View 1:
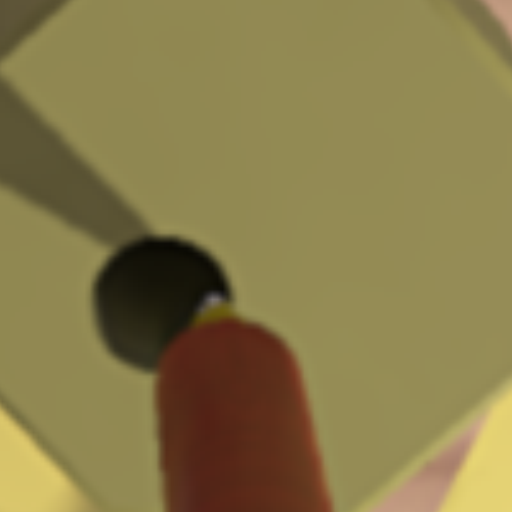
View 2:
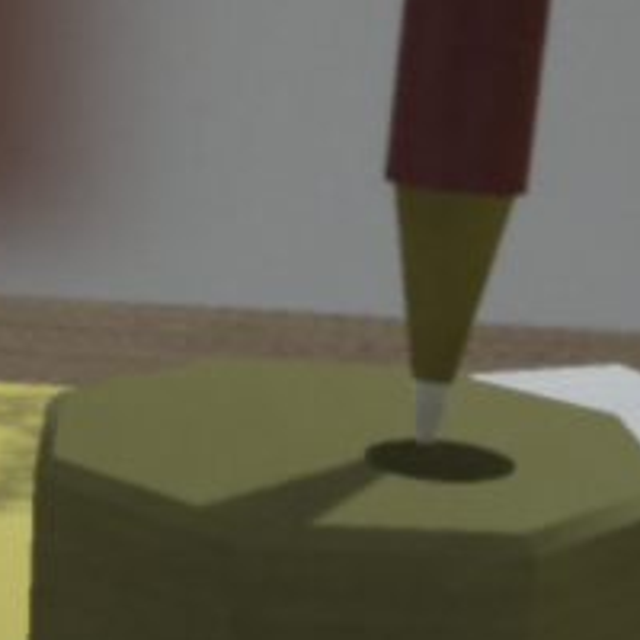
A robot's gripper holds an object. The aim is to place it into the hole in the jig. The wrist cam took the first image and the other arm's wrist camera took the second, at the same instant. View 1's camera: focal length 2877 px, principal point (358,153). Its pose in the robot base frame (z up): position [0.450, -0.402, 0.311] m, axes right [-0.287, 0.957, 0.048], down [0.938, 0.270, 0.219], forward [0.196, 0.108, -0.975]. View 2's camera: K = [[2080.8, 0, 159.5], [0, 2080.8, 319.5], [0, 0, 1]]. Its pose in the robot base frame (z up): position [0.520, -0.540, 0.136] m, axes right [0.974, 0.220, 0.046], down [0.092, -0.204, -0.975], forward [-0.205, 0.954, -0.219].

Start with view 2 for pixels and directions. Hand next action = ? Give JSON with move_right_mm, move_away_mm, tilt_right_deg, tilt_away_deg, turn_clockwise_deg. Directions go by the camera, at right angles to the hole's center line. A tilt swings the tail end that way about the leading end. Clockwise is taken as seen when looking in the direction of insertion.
{"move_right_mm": 1.1, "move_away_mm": -4.1, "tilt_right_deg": -2, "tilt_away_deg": -3, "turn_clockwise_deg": 0}
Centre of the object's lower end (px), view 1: (215,302)
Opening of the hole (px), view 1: (161,305)
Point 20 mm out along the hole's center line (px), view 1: (156,380)
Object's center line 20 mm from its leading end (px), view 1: (228,389)
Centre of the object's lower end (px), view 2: (425,442)
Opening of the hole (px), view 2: (438,460)
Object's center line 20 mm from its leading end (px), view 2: (455,184)
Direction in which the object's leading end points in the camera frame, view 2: [-0.09, 0.98, 0.17]
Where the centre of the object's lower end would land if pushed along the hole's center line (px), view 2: (424,444)
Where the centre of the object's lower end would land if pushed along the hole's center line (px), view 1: (215,301)
